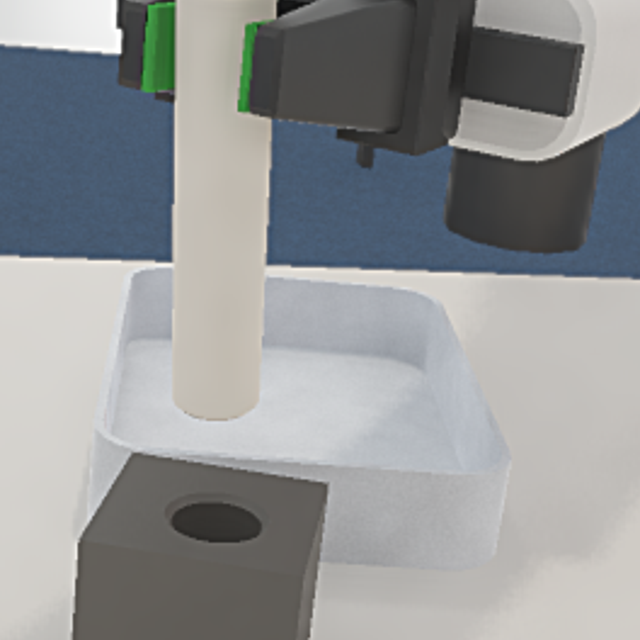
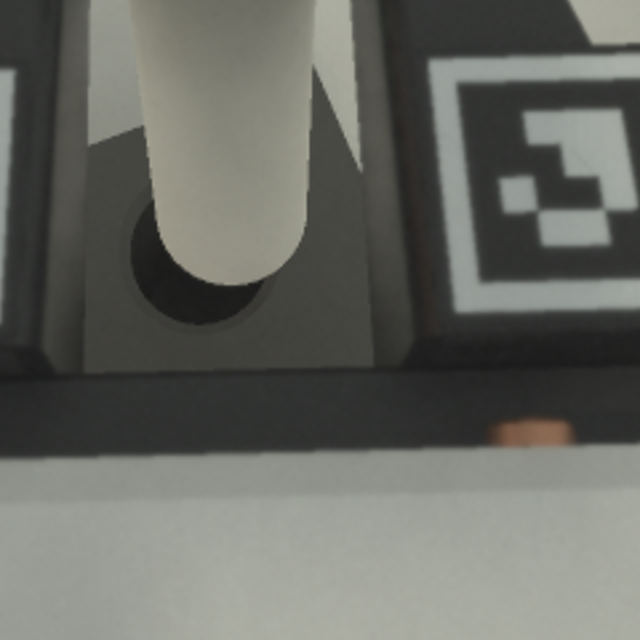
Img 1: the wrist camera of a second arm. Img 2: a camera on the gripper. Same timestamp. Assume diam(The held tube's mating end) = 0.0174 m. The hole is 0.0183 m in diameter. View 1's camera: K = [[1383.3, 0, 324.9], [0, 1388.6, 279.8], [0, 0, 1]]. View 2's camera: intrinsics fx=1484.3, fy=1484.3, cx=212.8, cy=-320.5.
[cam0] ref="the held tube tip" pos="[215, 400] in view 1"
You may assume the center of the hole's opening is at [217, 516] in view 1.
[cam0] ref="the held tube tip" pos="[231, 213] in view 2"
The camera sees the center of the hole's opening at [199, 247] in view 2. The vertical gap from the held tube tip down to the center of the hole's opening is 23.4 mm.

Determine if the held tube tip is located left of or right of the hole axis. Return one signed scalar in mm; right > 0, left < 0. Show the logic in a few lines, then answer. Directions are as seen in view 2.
Lower end at [231, 213], hole at [199, 247]
Gap along the axis ≈ 23.4 mm
Pushed straight in, it lands at [232, 263]
Its miss has a component of 32.2 px right
Scale that way ≈ 7.72 px/mm
Offset = 32.2 / 7.72 = 4.2 mm
Answer: +4.2

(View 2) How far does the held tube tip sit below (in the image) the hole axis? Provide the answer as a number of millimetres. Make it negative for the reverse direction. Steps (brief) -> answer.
Lower end at [231, 213], hole at [199, 247]
Gap along the axis ≈ 23.4 mm
Pushed straight in, it lands at [232, 263]
Its miss has a component of 16.5 px down in the image
Scale that way ≈ 8.04 px/mm
Offset = 16.5 / 8.04 = 2.1 mm
Answer: +2.1

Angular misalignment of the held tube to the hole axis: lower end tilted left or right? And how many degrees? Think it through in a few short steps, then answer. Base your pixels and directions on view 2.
Lower end at [231, 213]
30 mm back along its center line: [226, 87]
If it were straight, that would be at [230, 129]
The difference has a component of 4.1 px left
At about 9.94 px/mm, that's 4.1 / 9.94 = 0.4 mm
Its upper end leans asin(0.4 / 30) = 1° that way, so its lower end points right
Answer: Right, 1°

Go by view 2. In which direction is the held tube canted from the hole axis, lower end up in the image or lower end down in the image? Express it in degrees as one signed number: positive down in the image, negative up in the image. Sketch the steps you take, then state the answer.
Lower end at [231, 213]
30 mm back along its center line: [226, 87]
If it were straight, that would be at [230, 129]
The difference has a component of 43.3 px up in the image
At about 9.8 px/mm, that's 43.3 / 9.8 = 4.4 mm
Its upper end leans asin(4.4 / 30) = 8° that way, so its lower end points down in the image
Answer: +8
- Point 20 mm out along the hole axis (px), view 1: [226, 425]
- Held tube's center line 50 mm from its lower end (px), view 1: [222, 163]
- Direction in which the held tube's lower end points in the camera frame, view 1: [-0.06, 0.90, 0.43]
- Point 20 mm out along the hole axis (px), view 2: [196, 203]
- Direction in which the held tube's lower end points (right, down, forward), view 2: [0.03, 0.69, 0.73]
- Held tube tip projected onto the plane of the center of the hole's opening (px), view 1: [205, 506]
